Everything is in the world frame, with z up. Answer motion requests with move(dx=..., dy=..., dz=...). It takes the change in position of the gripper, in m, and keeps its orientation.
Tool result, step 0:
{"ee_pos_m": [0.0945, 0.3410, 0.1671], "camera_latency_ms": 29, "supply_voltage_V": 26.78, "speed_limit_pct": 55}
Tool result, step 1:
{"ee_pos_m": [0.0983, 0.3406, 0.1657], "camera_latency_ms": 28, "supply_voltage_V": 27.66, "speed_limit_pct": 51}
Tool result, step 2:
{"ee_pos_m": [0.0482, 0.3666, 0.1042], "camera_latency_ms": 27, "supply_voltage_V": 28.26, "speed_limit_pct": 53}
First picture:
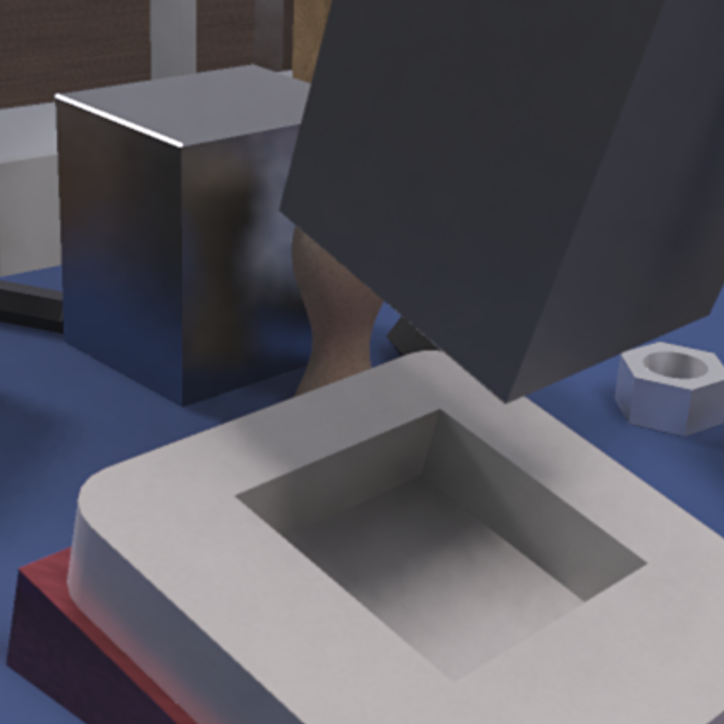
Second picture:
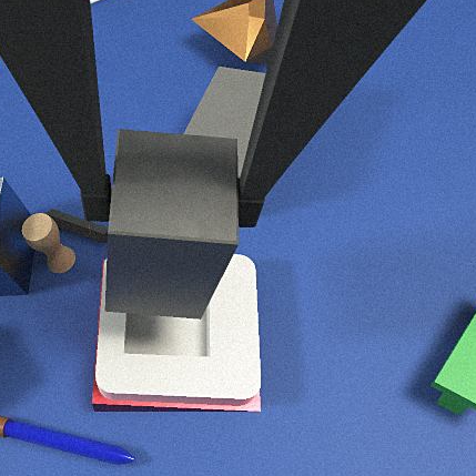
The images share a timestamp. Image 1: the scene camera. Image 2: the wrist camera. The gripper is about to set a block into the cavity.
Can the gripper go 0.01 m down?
move(dx=0.0000, dy=0.0000, dz=-0.0100)
